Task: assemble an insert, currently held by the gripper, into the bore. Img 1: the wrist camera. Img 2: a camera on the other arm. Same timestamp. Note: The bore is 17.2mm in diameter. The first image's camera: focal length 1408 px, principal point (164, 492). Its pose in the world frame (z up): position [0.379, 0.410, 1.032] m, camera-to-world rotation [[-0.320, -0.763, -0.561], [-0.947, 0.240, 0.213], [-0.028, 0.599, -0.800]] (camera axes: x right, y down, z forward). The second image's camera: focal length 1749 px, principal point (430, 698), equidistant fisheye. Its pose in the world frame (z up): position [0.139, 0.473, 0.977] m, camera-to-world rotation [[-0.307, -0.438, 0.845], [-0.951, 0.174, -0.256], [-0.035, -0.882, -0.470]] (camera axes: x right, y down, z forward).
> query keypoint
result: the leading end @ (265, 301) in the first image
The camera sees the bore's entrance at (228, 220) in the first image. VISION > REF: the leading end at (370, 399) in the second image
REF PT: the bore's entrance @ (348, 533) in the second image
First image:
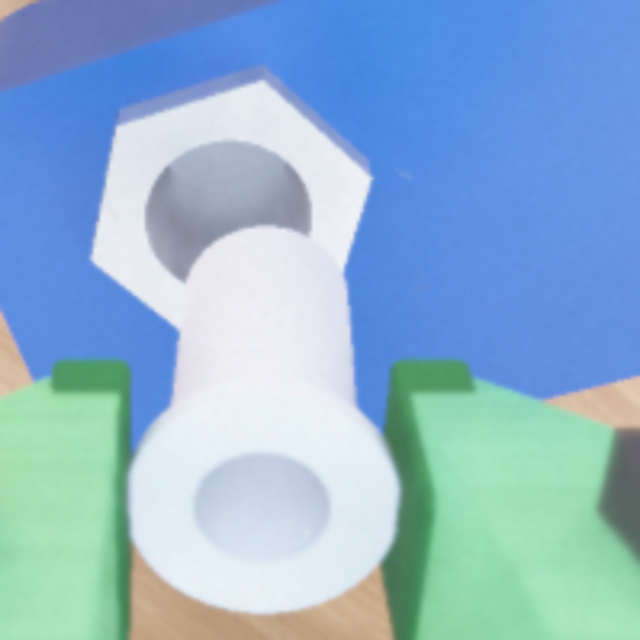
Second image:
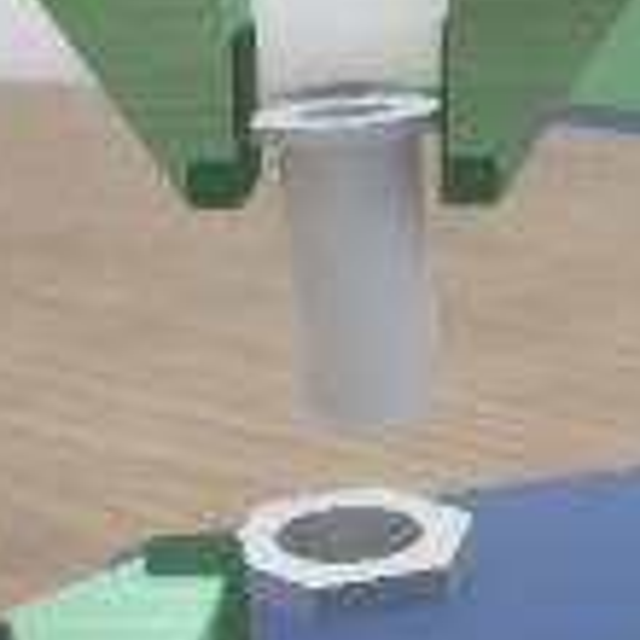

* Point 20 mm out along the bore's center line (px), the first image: (230, 318)
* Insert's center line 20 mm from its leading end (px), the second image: (355, 222)
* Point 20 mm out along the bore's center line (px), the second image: (339, 365)
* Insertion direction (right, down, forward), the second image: [0.03, 0.88, 0.47]
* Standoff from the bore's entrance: 16.1 mm
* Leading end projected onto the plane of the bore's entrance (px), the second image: (377, 534)
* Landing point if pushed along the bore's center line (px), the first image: (260, 224)
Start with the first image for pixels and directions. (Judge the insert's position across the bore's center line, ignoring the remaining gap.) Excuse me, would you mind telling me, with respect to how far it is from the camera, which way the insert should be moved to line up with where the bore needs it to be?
Nearer the camera
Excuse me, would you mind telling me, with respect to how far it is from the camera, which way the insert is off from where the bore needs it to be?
Too far from the camera
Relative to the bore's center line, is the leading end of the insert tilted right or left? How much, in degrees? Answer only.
2 deg right
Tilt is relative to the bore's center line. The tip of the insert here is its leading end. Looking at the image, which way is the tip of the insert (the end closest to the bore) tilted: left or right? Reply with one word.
right
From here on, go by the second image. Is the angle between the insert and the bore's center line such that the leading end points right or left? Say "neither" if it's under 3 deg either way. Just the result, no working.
neither
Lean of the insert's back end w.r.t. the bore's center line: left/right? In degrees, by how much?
2 deg left
